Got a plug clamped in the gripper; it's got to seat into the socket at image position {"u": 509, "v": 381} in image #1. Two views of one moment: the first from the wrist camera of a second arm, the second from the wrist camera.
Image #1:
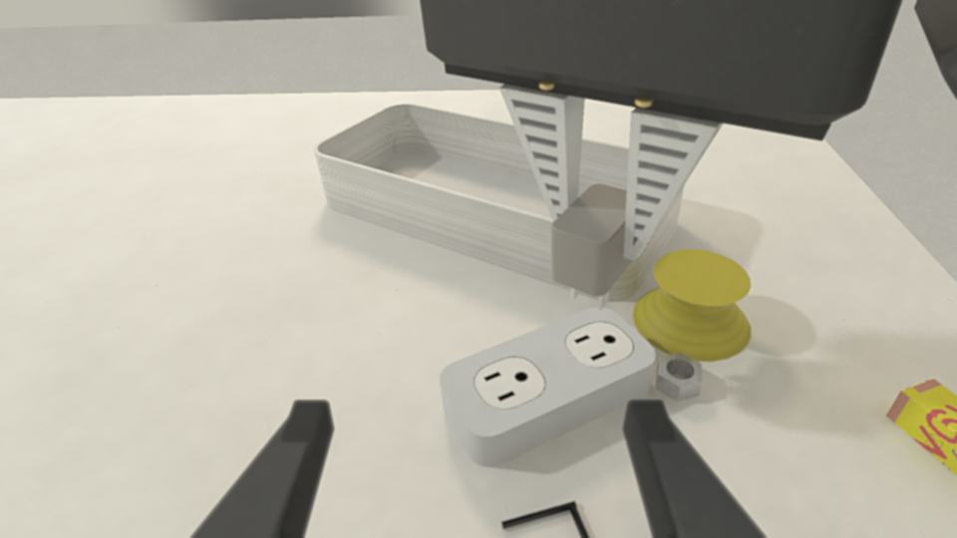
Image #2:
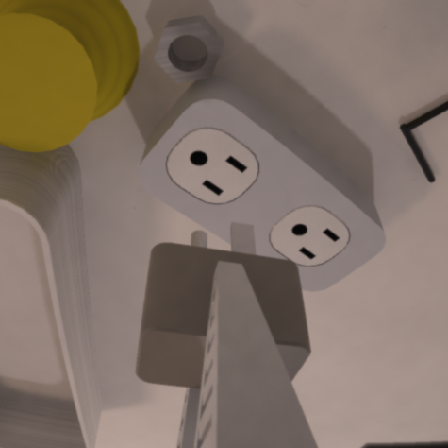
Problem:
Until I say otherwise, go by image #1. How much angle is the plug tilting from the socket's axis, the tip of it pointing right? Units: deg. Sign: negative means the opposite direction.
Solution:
2

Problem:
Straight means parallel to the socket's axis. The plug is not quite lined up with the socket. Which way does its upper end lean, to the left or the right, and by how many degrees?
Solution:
To the left, 2°

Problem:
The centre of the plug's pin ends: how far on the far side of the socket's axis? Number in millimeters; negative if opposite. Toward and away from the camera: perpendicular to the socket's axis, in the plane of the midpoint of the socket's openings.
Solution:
25

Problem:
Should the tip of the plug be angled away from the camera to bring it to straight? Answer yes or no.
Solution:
no

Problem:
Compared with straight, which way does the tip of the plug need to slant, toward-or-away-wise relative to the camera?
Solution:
Toward the camera

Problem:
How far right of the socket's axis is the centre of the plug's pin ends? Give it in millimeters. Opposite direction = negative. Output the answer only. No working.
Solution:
35

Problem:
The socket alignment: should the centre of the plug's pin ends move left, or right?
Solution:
Left

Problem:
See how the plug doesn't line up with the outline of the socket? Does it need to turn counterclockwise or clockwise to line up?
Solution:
clockwise

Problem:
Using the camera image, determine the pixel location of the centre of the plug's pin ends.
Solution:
(594, 294)

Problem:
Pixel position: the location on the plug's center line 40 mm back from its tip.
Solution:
(599, 216)

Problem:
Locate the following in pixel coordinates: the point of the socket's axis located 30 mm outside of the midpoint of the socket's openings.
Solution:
(508, 331)

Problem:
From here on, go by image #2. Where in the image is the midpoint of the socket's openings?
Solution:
(310, 237)

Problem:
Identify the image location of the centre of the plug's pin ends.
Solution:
(219, 238)

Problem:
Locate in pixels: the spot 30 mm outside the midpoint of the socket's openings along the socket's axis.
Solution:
(319, 297)

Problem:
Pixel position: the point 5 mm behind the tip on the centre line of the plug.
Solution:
(219, 250)

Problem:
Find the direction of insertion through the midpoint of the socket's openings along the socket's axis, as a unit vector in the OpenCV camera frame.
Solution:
[0.04, -0.72, 0.69]

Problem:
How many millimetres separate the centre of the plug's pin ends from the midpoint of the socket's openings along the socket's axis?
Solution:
31 mm

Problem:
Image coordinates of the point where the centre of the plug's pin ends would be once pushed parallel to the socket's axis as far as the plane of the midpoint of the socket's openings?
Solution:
(222, 176)

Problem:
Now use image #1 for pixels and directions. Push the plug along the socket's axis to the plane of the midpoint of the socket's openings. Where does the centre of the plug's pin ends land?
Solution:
(589, 346)
